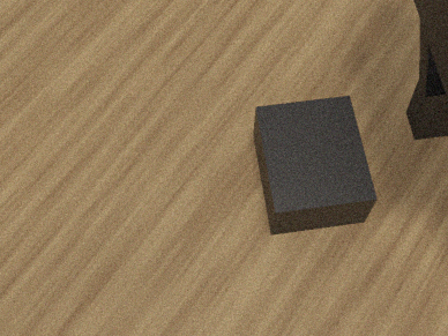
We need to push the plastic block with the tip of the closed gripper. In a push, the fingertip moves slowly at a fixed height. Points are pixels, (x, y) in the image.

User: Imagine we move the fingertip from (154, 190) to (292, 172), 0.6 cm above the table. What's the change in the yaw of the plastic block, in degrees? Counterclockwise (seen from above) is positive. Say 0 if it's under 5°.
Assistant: 0
